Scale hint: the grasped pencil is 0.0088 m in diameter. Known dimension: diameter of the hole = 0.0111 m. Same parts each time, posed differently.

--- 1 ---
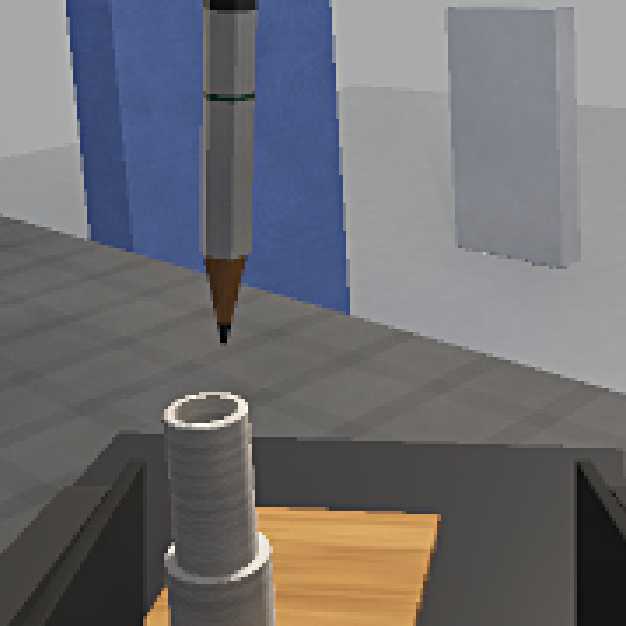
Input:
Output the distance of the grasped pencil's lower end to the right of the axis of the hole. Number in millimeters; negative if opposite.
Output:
4.0
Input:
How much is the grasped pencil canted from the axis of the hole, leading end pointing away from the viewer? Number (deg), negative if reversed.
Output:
3.6
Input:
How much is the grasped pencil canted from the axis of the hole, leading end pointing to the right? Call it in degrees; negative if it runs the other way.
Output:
-5.2
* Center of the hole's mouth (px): (205, 409)
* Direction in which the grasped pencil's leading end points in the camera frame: [-0.04, 0.98, 0.22]

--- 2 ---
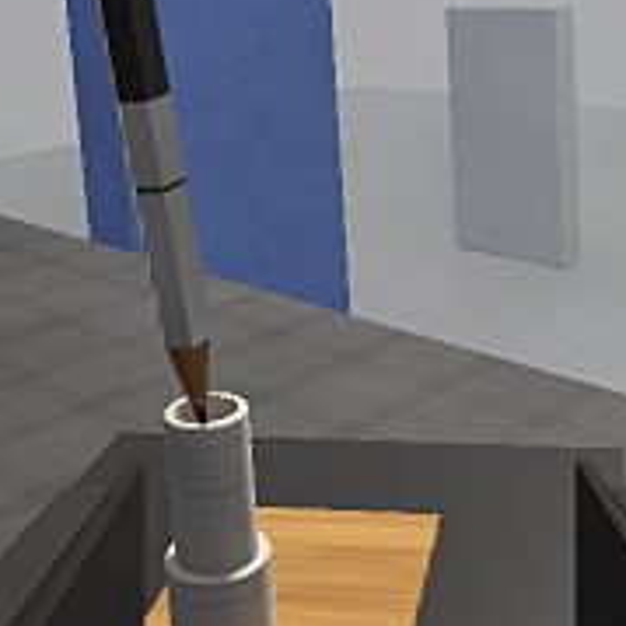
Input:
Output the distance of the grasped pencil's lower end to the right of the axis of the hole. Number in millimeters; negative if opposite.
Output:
-0.6
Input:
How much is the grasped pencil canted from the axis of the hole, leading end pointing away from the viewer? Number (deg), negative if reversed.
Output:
7.7
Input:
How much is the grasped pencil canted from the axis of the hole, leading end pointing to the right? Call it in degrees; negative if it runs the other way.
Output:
4.7
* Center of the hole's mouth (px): (205, 409)
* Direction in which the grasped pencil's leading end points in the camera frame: [0.12, 0.94, 0.31]

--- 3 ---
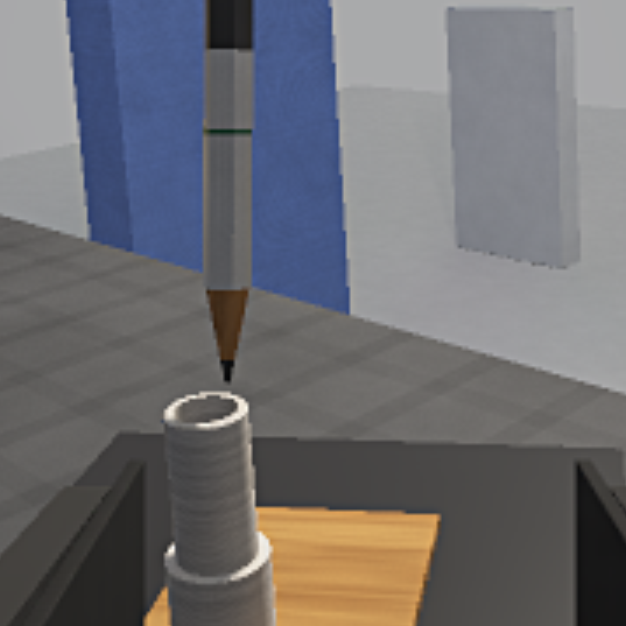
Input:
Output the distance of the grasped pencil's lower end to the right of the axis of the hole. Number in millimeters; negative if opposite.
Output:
4.1
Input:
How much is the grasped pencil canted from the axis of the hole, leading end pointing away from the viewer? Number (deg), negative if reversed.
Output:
-9.0
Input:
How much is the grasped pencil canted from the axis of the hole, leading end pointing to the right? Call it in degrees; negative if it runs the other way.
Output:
-4.9
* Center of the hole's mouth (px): (205, 409)
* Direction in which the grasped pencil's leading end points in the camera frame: [0.00, 1.00, 0.00]
